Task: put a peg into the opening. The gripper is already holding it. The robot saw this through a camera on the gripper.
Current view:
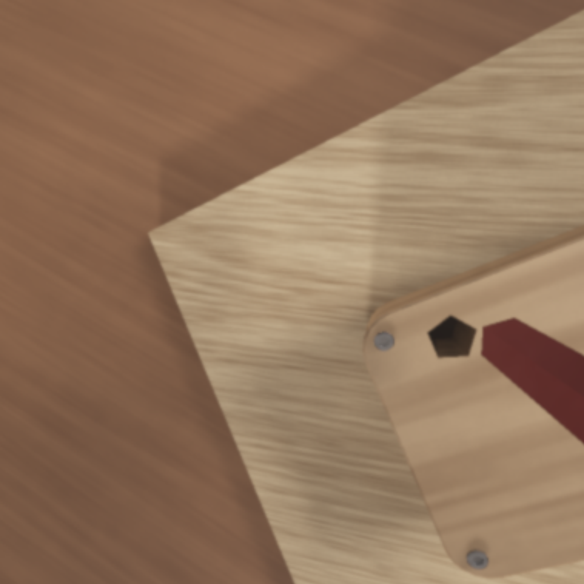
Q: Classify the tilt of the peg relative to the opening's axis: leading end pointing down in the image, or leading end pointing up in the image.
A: Up
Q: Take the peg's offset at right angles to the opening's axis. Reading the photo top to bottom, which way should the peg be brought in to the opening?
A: Toward the bottom
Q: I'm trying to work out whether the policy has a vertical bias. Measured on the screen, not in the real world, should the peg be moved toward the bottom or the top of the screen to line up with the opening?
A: Bottom
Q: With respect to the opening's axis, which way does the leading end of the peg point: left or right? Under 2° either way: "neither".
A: Left
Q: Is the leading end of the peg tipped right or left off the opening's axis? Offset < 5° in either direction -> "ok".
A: Left
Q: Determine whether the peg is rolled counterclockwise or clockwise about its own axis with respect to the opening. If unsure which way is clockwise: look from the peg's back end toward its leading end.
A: Clockwise
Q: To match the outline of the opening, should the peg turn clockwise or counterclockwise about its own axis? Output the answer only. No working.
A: Counterclockwise
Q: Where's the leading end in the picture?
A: [504, 340]
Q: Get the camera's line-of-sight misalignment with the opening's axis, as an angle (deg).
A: 8.1
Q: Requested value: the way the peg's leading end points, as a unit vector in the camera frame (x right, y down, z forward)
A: [0.25, -0.22, 0.94]
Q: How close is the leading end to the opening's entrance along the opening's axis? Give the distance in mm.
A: Hard to tell from nearly end-on: probably 12 to 27 mm. A side view would help.
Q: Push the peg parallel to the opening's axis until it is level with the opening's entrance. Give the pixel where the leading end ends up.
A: [483, 328]
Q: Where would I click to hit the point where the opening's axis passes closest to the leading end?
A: [465, 352]
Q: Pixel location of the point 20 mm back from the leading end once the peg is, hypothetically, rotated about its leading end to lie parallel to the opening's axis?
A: [529, 356]
